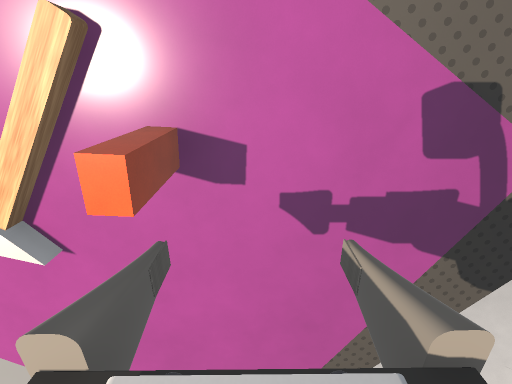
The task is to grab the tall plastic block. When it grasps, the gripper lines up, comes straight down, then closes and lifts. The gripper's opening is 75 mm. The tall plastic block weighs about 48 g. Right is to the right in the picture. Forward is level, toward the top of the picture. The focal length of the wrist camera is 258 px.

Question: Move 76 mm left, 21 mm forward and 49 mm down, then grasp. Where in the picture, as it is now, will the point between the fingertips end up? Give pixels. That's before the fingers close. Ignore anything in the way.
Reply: (123, 172)

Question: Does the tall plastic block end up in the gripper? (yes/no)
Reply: yes

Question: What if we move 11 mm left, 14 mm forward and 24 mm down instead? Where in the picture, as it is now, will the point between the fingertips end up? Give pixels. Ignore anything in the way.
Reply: (233, 200)

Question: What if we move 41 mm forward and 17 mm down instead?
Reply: (255, 149)
